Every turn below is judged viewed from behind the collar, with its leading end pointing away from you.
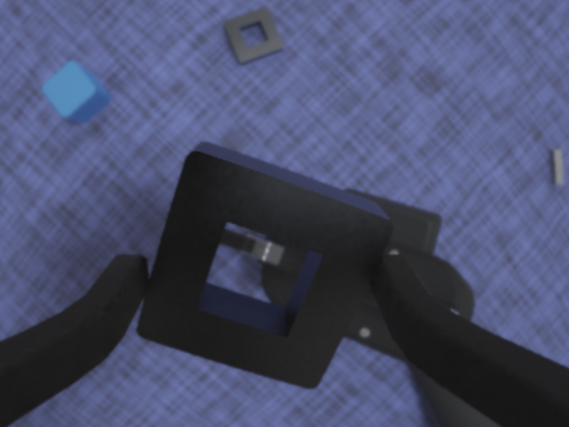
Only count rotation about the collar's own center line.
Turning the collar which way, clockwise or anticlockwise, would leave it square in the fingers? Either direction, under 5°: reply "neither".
Anticlockwise
